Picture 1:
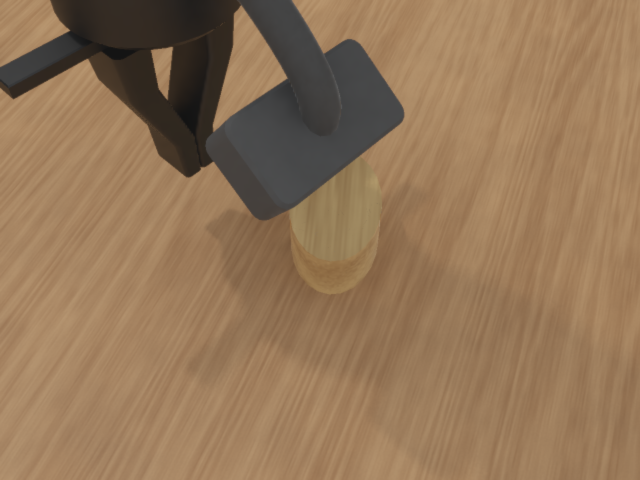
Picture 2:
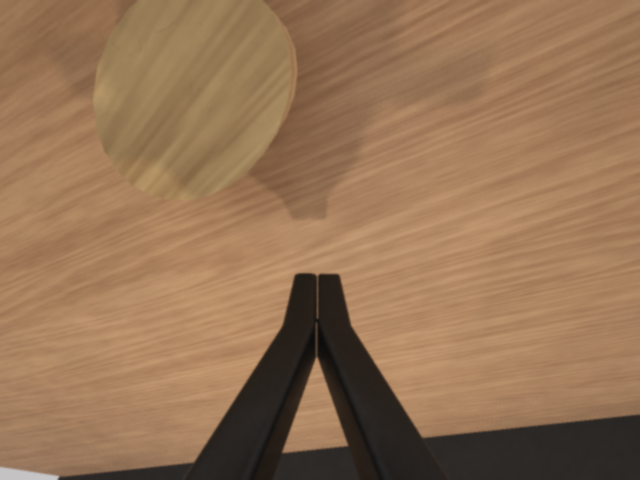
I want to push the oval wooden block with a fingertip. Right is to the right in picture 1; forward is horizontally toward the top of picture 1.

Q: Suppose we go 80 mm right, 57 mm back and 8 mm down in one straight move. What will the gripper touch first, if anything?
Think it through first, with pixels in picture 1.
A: Path of the gripper's tip: (186, 156) to (356, 262)
Height above the table: 43 mm to 35 mm
Nothing is in the way.
Answer: Nothing
